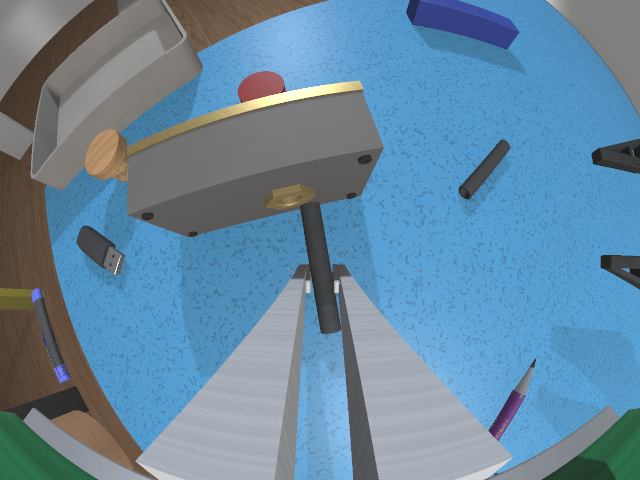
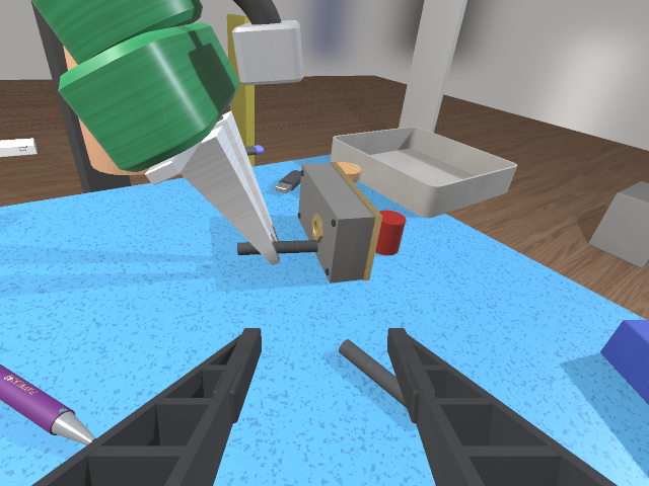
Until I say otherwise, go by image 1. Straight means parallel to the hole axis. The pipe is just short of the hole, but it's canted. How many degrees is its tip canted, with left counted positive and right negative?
-4°
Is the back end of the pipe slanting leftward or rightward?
It slants leftward.
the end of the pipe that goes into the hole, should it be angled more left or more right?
left
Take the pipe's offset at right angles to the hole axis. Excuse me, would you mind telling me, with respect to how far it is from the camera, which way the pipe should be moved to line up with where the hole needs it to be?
Nearer the camera
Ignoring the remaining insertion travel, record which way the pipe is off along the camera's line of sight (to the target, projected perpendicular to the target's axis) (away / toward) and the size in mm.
Away, 9.6 mm
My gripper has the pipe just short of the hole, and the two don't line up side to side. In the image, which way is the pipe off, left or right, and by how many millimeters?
Right, 7.4 mm
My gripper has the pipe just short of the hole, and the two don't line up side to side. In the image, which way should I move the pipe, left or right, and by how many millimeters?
Left, 7.4 mm
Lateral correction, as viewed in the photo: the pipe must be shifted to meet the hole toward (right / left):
Left
